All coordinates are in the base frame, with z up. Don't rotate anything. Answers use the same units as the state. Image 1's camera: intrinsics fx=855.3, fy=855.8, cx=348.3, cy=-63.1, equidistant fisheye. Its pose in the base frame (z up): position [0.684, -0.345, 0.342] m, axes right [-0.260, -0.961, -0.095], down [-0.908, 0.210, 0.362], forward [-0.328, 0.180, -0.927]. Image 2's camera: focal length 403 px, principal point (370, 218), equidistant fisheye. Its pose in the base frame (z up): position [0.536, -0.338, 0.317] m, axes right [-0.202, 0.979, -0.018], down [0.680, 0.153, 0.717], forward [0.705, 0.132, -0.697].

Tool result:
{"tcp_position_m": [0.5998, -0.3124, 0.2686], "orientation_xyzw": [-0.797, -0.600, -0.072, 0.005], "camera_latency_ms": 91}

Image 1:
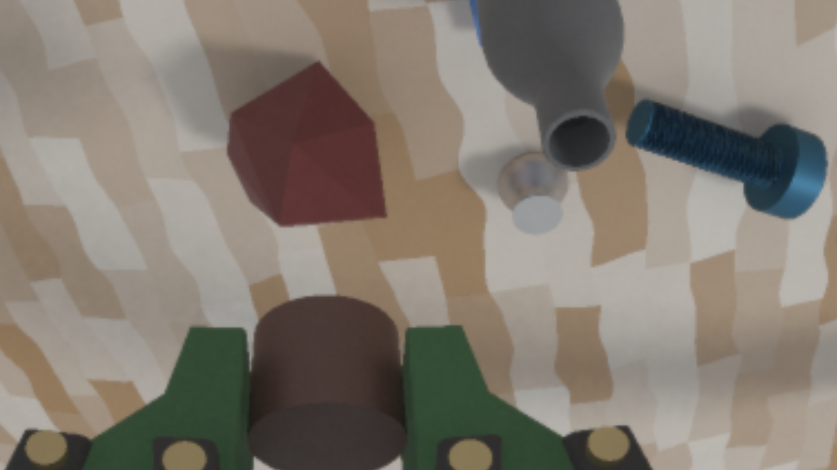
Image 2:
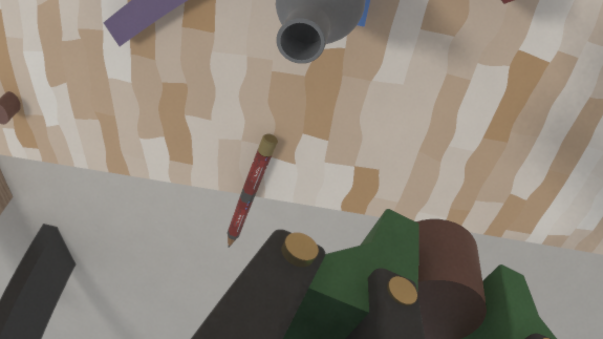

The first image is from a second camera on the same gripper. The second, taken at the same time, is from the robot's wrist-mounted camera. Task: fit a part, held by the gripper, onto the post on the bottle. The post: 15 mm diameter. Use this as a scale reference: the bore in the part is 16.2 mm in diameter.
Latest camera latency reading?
91 ms

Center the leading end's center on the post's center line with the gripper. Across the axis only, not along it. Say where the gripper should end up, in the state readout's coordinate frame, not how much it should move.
[0.5827, -0.3523, 0.2686]

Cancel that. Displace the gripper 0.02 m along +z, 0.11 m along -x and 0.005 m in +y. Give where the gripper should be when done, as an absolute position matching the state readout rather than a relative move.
[0.4898, -0.3074, 0.2886]
